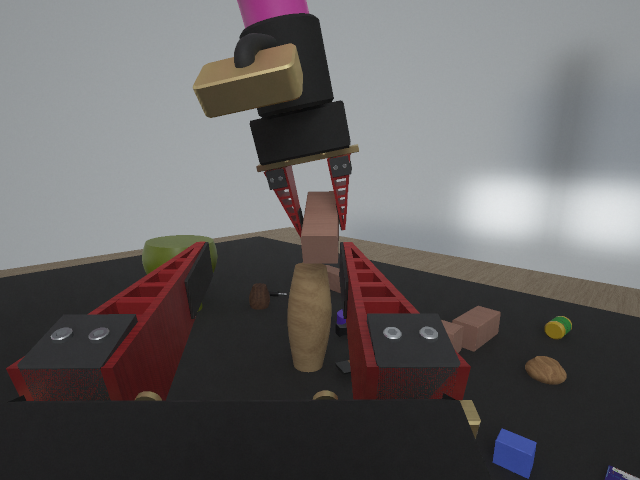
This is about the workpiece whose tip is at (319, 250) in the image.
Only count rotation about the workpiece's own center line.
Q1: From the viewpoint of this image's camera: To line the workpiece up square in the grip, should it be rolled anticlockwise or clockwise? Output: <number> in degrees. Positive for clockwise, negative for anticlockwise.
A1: -10
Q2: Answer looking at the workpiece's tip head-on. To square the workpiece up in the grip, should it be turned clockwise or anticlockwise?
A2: Anticlockwise
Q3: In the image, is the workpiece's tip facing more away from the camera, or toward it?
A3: Toward
